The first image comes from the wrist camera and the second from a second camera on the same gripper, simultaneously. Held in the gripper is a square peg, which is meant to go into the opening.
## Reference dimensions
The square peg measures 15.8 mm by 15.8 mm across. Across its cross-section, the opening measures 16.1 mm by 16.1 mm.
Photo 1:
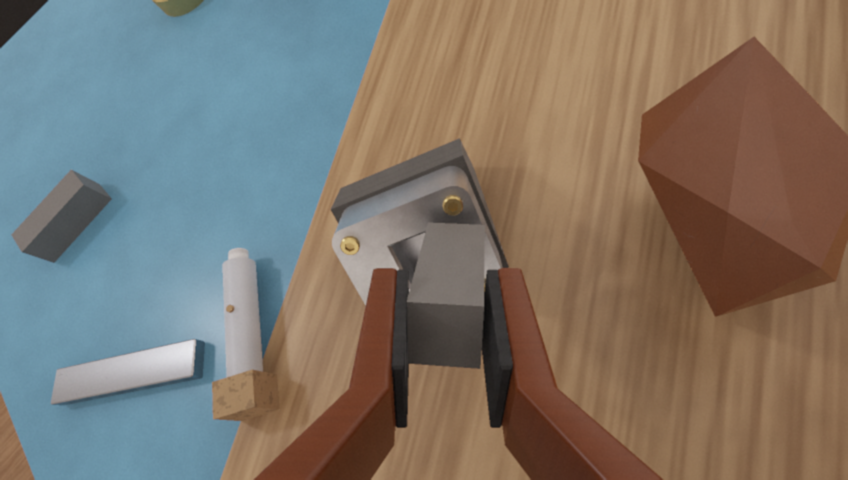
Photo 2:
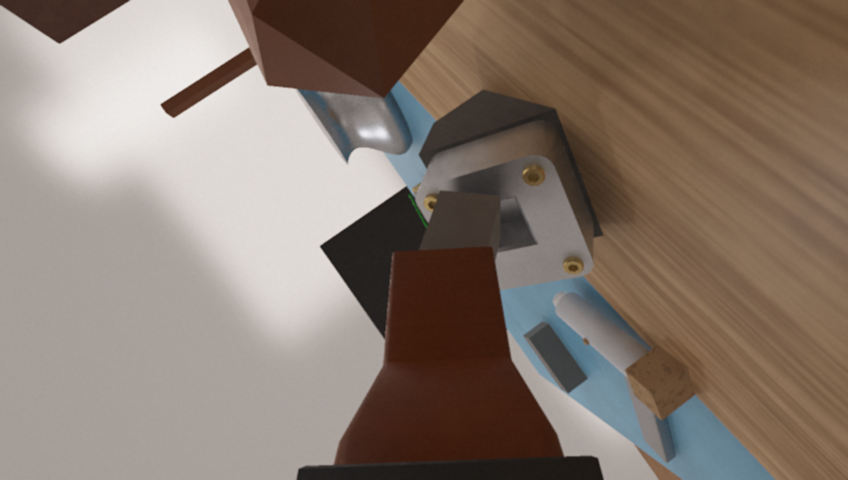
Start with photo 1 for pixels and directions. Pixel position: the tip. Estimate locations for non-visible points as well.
x=455, y=249

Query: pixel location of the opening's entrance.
x=426, y=259

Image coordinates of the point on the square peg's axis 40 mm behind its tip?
x=445, y=330

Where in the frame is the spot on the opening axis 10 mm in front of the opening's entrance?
x=426, y=276

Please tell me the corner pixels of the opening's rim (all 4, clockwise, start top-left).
x=390, y=247, x=440, y=227, x=461, y=272, x=412, y=289

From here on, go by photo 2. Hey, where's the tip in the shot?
x=471, y=214

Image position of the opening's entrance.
x=497, y=227

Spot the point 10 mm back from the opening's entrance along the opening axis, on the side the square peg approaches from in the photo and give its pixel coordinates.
x=492, y=251

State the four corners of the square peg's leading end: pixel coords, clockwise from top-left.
x=440, y=190, x=500, y=195, x=500, y=238, x=444, y=232

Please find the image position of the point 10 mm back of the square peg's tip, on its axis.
x=463, y=241

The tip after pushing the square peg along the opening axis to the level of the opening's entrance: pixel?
x=474, y=202

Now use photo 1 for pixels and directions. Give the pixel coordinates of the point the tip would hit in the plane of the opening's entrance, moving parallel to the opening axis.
x=454, y=240

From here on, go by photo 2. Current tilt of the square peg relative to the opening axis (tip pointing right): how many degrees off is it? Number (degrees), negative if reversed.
0

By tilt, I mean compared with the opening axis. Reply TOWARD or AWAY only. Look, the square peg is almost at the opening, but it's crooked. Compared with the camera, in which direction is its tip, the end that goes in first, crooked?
TOWARD

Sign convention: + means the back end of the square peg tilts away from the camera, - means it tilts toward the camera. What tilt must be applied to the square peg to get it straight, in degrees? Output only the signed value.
-6

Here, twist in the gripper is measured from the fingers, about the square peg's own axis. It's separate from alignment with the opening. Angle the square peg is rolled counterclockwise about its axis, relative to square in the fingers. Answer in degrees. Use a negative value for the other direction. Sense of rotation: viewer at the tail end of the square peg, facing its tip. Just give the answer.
0

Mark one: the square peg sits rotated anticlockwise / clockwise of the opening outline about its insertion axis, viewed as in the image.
clockwise

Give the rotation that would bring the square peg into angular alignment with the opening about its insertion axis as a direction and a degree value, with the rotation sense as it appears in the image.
anticlockwise 23 deg

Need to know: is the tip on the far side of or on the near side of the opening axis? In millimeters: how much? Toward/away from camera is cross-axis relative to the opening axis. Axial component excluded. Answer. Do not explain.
Near side, 7.0 mm

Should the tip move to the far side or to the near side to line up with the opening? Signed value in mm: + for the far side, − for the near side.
7.0

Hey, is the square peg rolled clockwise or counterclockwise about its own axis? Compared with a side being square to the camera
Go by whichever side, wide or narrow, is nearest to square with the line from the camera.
Counterclockwise

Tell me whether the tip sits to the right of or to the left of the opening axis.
Left

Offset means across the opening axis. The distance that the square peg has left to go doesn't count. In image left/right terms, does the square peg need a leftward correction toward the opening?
No
